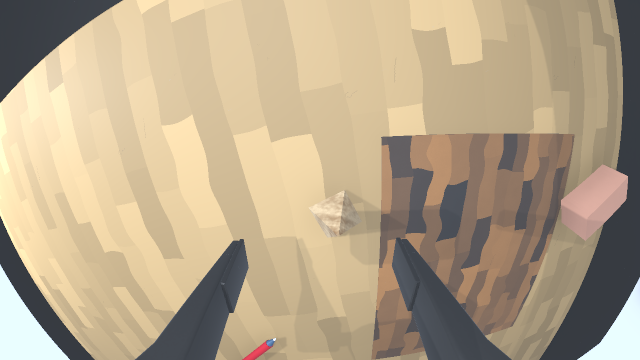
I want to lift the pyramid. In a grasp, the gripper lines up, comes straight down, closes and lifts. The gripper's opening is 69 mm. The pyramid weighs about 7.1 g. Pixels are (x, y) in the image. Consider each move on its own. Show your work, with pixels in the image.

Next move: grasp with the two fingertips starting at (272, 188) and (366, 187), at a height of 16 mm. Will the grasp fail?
Way in: clear.
Between the pads: nothing. They close 11 mm to the side of it.
Answer: Yes

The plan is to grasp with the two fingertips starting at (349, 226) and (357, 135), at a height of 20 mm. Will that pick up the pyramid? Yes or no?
Way in: a finger hits the pyramid at (339, 235).
Answer: No
